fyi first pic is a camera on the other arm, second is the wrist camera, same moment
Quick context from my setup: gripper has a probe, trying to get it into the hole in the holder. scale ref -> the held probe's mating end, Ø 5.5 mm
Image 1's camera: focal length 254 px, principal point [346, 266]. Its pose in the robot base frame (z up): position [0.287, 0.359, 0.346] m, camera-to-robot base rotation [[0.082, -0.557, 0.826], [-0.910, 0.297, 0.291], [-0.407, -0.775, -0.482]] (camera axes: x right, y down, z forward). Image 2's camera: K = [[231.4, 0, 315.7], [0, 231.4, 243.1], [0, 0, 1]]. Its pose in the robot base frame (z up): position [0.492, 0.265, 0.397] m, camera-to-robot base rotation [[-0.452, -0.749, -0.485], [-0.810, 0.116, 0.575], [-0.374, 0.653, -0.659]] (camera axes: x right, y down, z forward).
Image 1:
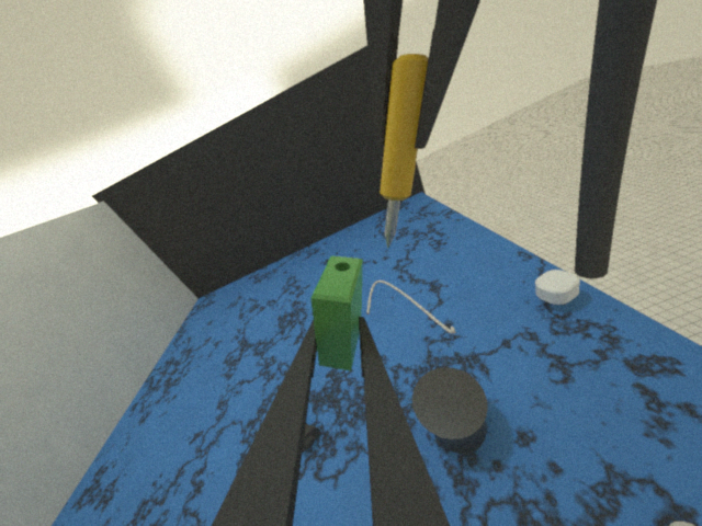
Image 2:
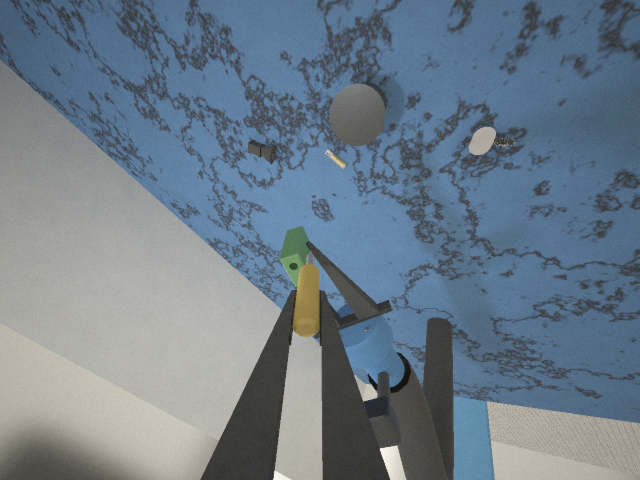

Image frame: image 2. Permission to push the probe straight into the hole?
No. Tilt the probe's tail end 4 deg away from the camera, pivoting on its tip. Shift the probe 12.4 mm left and 21.8 mm away from the camera. Then slide it straight in.
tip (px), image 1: [388, 247]
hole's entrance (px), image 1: [342, 266]
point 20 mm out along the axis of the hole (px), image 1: [341, 229]
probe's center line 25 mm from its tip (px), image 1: [394, 199]
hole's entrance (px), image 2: [293, 266]
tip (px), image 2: [310, 251]
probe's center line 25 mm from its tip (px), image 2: [309, 269]
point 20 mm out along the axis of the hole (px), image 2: [291, 282]
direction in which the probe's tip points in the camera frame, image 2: [0.01, -0.49, 0.87]
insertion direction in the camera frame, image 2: [0.02, -0.55, 0.83]
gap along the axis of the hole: 5.1 mm
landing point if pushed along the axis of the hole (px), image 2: [311, 247]
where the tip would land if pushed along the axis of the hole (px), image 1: [387, 256]
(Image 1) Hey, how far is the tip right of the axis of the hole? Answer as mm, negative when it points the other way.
+22.6
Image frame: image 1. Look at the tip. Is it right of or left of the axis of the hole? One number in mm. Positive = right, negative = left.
+22.6
